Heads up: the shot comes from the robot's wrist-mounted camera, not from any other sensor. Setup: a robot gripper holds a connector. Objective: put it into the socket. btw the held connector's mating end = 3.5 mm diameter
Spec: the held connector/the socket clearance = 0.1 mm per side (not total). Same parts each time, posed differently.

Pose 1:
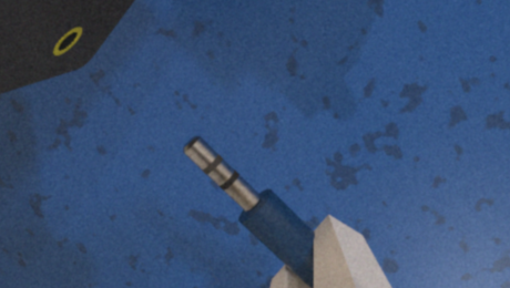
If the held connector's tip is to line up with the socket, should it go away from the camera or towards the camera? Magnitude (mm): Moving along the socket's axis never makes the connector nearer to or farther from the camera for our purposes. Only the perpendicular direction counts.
away, 1.0 mm
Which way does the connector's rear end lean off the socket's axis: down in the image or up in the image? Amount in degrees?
down, 1.2°
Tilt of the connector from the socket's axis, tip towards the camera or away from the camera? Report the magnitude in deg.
towards, 12.6°
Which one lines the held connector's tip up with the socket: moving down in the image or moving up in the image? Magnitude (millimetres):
down, 1.2 mm
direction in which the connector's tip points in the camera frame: [-0.64, -0.66, -0.40]
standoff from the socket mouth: 21.8 mm

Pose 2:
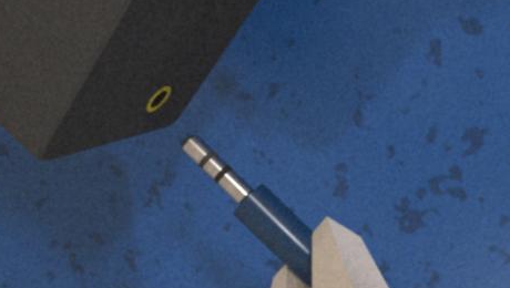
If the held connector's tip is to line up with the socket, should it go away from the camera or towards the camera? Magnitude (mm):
towards, 1.5 mm
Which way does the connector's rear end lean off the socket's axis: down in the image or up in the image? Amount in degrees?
down, 2.5°
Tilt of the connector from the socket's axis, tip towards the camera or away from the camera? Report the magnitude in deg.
away, 0.3°
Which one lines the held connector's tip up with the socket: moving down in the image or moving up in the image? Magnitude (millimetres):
up, 1.9 mm
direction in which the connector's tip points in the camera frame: [-0.72, -0.70, 0.00]
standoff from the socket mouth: 7.7 mm

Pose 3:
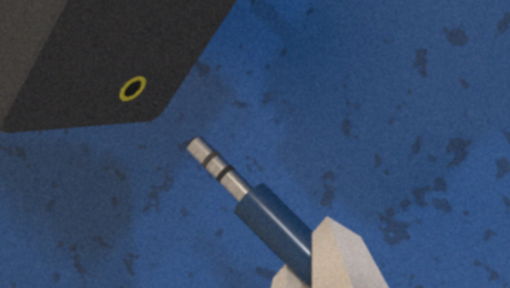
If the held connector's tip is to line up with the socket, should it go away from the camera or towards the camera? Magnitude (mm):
towards, 1.7 mm
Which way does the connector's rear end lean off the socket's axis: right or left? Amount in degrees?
0.0°
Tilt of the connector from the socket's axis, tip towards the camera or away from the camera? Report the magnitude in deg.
0.0°
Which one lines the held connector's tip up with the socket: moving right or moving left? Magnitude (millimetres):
left, 0.9 mm
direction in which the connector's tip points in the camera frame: [-0.71, -0.70, 0.11]
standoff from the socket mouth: 13.5 mm
